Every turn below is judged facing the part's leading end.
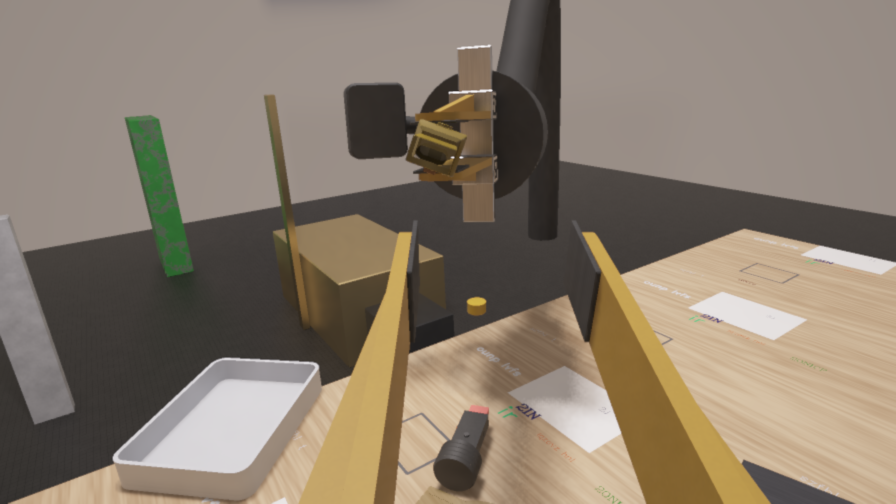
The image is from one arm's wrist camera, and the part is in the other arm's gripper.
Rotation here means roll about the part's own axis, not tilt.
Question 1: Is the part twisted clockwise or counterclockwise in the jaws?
clockwise
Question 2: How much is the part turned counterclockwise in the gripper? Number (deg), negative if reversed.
-21.7
